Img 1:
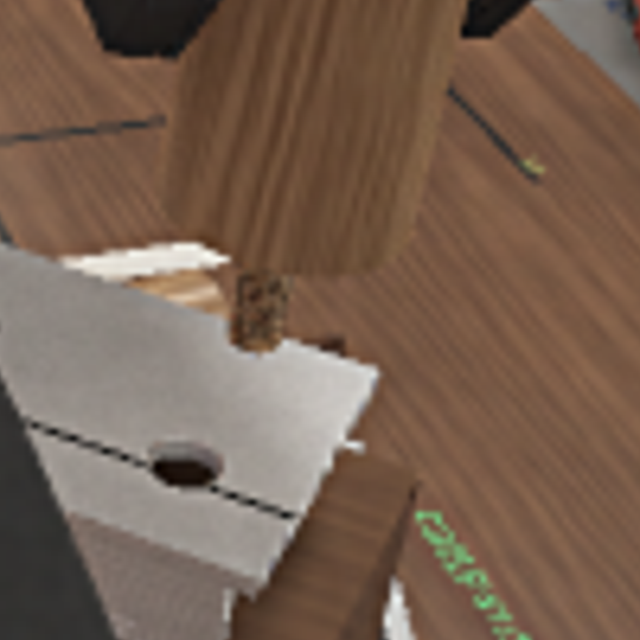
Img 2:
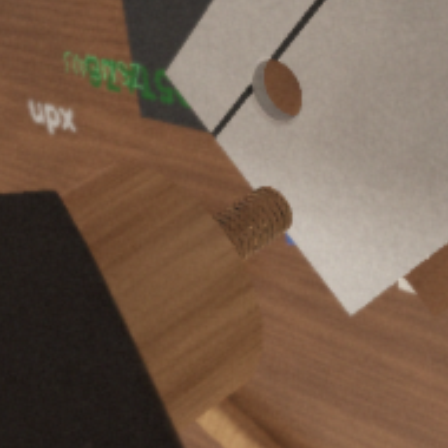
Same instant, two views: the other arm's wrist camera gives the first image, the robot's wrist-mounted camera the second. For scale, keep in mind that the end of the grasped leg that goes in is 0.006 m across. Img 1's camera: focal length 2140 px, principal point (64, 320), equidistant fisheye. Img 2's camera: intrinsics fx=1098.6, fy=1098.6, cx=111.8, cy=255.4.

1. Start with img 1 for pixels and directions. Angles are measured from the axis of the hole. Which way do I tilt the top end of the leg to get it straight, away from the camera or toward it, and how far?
Toward the camera, 2 degrees

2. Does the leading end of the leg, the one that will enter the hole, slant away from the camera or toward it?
toward

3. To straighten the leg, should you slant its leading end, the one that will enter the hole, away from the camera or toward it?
away

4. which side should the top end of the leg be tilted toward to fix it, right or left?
left

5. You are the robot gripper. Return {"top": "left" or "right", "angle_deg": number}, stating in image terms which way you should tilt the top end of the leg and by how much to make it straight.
{"top": "left", "angle_deg": 3}

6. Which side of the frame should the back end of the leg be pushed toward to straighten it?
Left

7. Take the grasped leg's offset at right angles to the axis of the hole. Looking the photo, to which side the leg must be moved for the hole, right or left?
Left

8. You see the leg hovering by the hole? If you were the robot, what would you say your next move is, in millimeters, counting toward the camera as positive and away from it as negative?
+11 mm

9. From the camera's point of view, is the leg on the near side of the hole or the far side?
The far side.

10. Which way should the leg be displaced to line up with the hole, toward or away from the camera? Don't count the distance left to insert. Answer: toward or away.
toward
